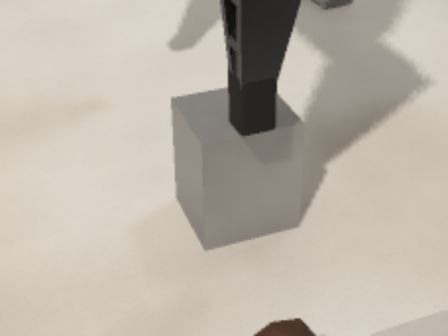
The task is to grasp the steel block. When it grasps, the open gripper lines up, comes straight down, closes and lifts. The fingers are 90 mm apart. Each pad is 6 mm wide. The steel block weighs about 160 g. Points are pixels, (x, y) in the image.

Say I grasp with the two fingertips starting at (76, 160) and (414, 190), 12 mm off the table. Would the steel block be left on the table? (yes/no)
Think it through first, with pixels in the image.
Way in: clear.
The fingers overlap it by 20 mm from their tips.
Width at the pads: 32 mm
Once gripped, the pads press on it about 15° from head-on.
Weight: about 160 g
Center of mass: (235, 163), 1 mm horizontally from the middle of where it's gripped
The pads can hold that.
Answer: no
